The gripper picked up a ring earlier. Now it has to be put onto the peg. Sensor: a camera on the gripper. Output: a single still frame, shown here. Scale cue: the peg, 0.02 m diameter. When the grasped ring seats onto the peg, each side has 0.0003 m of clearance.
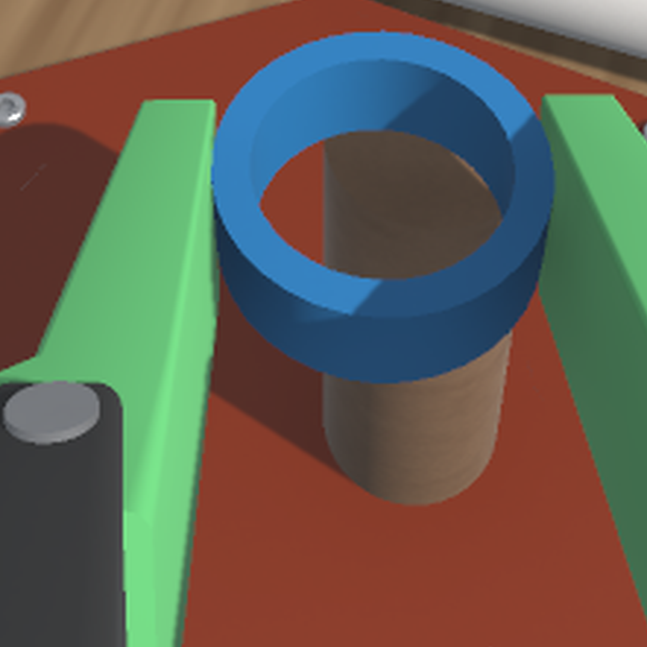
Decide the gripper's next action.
Shift the ring 4 mm right and 15 mm to the far side. Then slide it straight on.
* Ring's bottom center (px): (379, 231)
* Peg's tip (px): (431, 136)
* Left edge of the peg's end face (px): (324, 127)
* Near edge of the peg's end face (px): (426, 228)
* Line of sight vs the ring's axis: 34°
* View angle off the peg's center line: 37°
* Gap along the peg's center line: 7 mm
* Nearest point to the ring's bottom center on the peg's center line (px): (434, 88)
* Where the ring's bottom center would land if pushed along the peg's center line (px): (377, 279)
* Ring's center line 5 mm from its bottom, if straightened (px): (380, 196)
